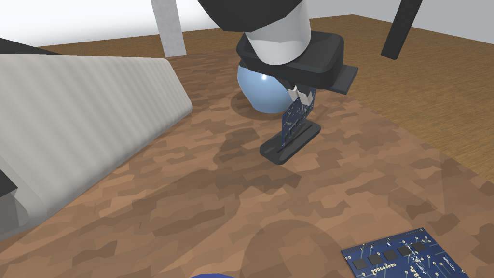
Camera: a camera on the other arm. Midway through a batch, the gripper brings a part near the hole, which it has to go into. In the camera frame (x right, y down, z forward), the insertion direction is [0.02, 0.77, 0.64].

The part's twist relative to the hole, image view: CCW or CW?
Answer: CCW
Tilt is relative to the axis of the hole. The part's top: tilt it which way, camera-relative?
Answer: Away from the camera.
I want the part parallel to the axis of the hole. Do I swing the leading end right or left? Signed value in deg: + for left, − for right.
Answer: 3
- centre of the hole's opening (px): x=296, y=137
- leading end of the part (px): x=298, y=127
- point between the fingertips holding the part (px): x=302, y=99
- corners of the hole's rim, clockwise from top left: x=277, y=151, x=311, y=124, x=312, y=125, x=278, y=152
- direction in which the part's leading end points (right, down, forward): [0.12, 0.65, 0.75]
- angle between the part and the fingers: 28°
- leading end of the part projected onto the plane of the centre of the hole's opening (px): x=296, y=137
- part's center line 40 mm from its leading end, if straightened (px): x=303, y=100
